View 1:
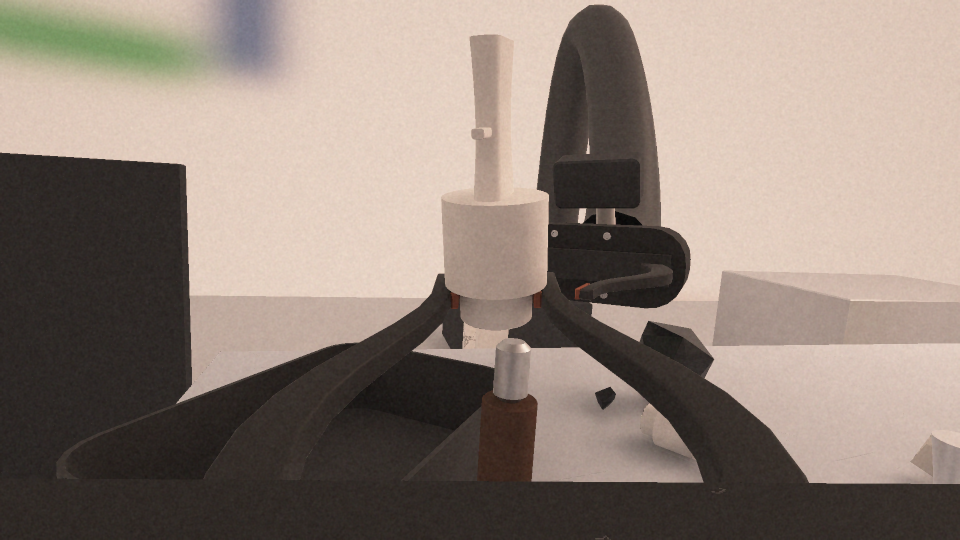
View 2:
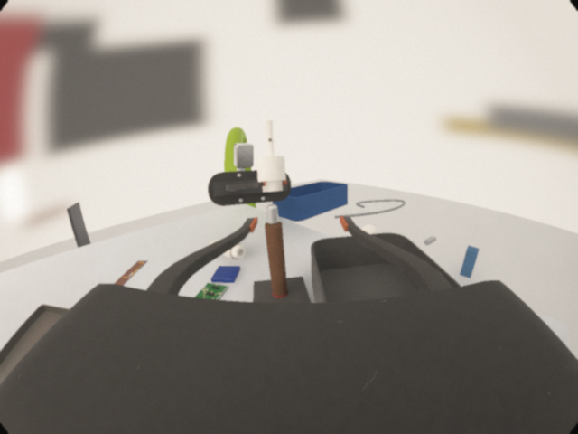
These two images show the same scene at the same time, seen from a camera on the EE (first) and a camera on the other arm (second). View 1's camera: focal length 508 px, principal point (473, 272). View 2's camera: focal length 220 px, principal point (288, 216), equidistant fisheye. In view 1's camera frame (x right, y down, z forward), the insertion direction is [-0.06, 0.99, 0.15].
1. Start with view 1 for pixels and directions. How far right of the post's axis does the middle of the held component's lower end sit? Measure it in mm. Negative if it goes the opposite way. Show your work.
Leading end at (496, 315), post at (513, 341)
Gap along the axis ≈ 10.9 mm
Pushed straight on, it lands at (493, 352)
Its miss has a component of 19.4 px left
Scale that way ≈ 3.3 px/mm
Offset = 19.4 / 3.3 = 5.9 mm
Final answer: -5.9

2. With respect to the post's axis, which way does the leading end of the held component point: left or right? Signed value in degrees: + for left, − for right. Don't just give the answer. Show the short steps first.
Leading end at (496, 315)
50 mm back along its center line: (493, 136)
If it were straight, that would be at (507, 137)
The difference has a component of 12.7 px left
At about 3.77 px/mm, that's 12.7 / 3.77 = 3.4 mm
Its tail end leans asin(3.4 / 50) = 4° that way, so its leading end points right
Final answer: -4

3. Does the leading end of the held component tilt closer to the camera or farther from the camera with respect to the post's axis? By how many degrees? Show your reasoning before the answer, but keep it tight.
If it were straight, the held component would be seen about 77° from end-on
It's seen about 67° from end-on
Its tail end leans 77 - 67 = 10° closer to the camera, so its leading end points farther from the camera
Final answer: farther, 10°

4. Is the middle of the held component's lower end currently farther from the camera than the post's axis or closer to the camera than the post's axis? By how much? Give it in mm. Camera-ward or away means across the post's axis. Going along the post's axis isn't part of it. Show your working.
View 1: leading end at (496, 315), post at (513, 341)
View 2: leading end at (272, 191), post at (271, 205)
Let g be the gap along the axis, d the offset away from view 1's camera, and s the offset to the right in view 1
s ≈ -5.9 mm
In view 1 it looks 6.9 mm out along the axis: 0.96 g + 0.28 d + 0.01 s = 6.9
In view 2 it looks 14.2 mm out along the axis: 0.97 g - 0.25 d - 0.06 s = 14.2
Solving: g = 11.0 mm, d = -12.8 mm
Final answer: closer, 12.8 mm
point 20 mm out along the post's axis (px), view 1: (518, 279)
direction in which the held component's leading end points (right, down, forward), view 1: [0.03, 0.95, 0.32]
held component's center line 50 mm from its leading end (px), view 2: (269, 143)
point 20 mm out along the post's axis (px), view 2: (269, 185)
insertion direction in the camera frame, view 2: [0.06, 0.95, 0.31]
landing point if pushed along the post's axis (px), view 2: (273, 201)

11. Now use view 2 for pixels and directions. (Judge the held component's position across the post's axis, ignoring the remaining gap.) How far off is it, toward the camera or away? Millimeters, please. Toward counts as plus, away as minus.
-14.0 mm

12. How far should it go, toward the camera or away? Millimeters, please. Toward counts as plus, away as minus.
+14.0 mm

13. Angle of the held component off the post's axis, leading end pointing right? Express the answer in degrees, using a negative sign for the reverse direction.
-1

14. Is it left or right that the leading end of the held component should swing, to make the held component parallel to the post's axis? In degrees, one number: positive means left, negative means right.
-1
